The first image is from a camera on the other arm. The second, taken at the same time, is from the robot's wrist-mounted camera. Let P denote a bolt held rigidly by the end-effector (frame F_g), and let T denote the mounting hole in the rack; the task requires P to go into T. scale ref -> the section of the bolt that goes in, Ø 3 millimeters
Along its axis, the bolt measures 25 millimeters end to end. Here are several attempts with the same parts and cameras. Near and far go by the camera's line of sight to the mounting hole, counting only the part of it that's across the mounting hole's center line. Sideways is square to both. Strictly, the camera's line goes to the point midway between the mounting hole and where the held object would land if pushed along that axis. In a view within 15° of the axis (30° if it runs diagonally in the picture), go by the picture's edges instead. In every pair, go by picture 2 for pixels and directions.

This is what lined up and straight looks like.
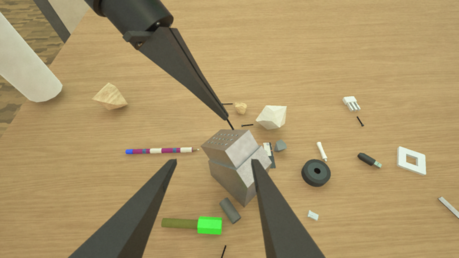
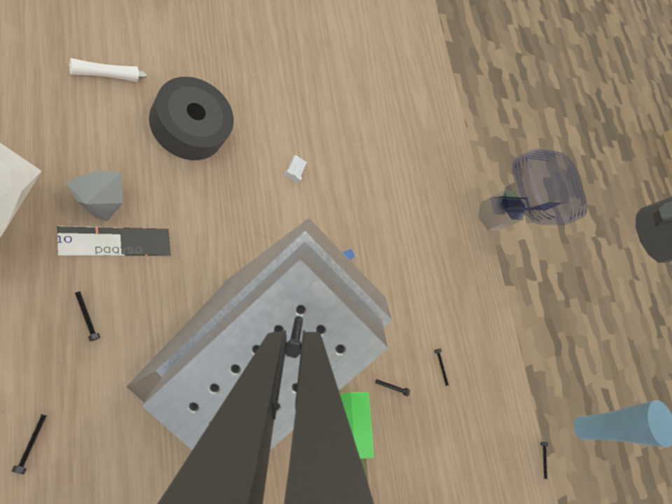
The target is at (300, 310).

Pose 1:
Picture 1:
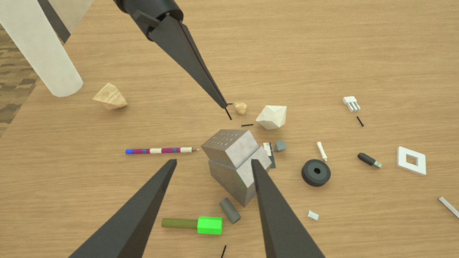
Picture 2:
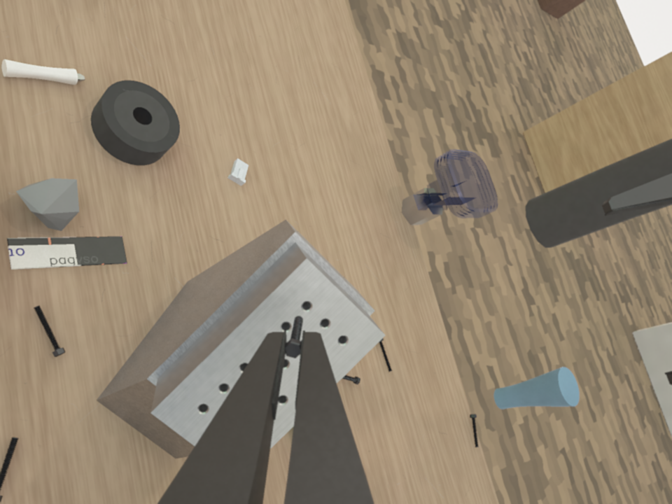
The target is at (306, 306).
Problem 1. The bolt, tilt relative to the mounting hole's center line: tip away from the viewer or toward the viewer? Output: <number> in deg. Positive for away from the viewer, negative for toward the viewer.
5
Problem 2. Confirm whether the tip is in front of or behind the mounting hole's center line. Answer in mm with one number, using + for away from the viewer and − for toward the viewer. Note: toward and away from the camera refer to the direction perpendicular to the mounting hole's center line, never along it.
-5
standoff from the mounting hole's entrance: 21 mm

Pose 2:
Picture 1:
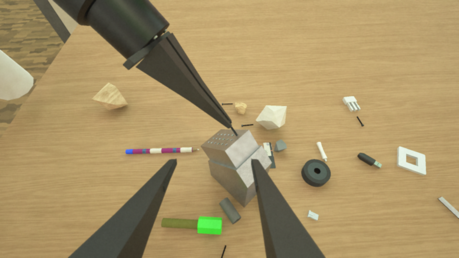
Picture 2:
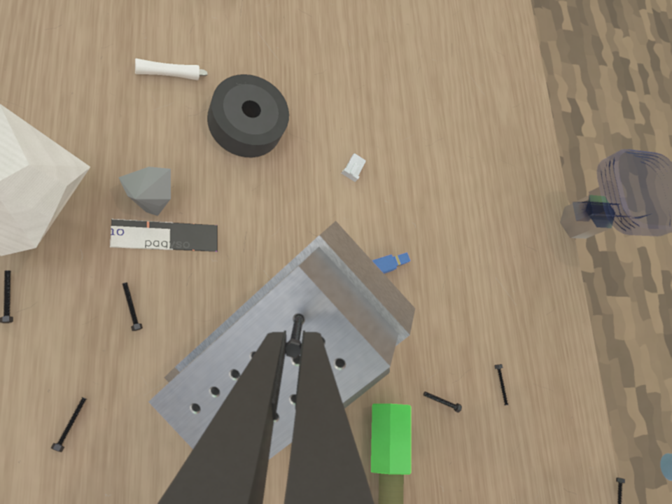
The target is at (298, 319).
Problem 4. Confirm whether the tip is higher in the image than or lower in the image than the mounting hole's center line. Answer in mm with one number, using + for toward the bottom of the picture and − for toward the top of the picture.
0
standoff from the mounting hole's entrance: 0 mm

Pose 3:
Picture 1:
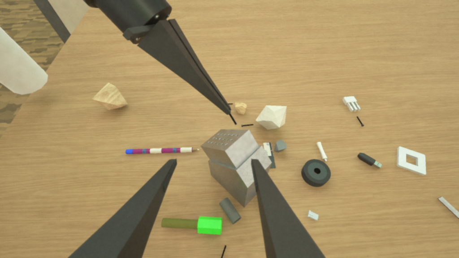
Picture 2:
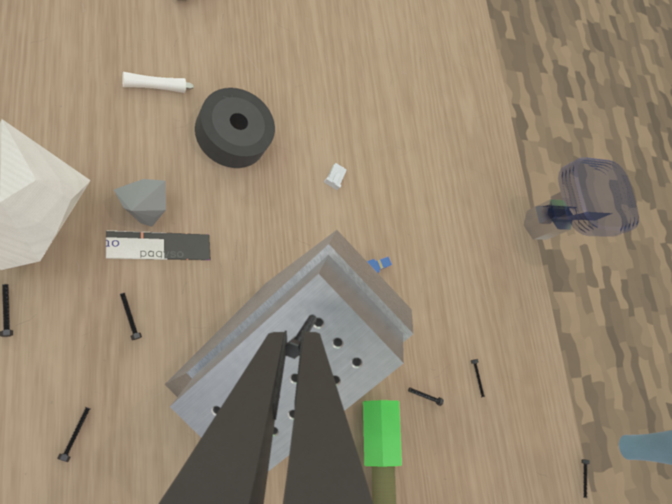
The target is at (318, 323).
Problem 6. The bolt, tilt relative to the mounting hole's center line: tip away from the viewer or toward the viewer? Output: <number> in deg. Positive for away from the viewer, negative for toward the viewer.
-3
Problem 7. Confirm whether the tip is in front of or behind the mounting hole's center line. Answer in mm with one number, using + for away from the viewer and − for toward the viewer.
-7
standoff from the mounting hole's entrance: 14 mm

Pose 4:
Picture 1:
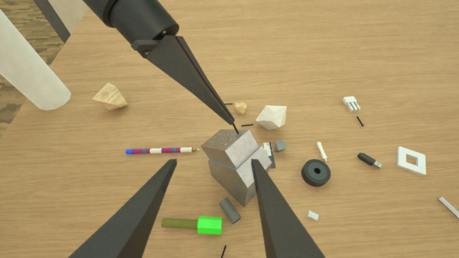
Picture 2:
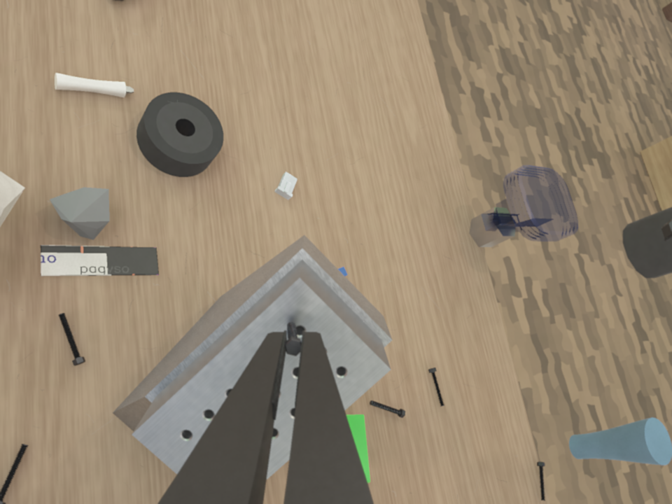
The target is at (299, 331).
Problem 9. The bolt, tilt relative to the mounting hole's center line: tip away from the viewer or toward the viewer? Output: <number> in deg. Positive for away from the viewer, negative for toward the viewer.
5
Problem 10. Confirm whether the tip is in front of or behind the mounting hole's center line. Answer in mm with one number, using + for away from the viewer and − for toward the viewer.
-2
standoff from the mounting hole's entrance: 0 mm

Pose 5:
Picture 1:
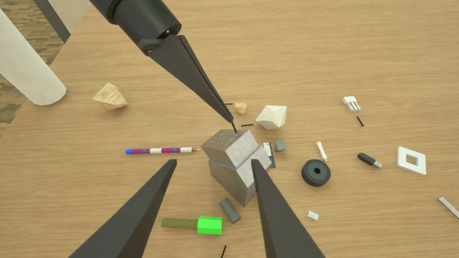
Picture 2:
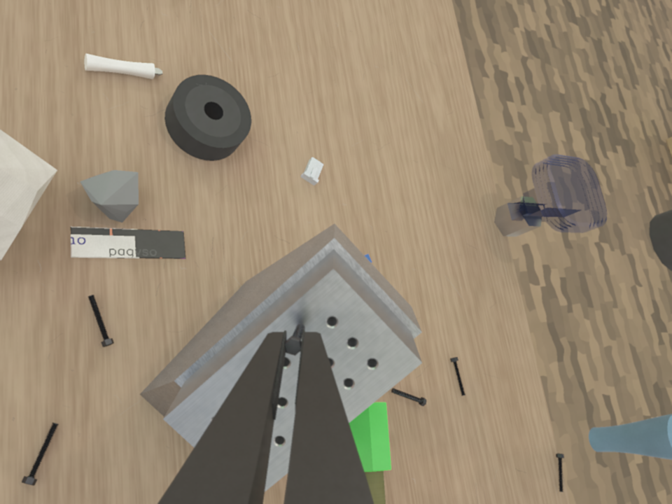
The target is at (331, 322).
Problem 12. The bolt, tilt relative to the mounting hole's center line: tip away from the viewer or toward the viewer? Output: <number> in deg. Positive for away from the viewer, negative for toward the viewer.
8
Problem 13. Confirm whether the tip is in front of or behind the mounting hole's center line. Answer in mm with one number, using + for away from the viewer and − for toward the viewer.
3
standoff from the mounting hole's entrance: 1 mm
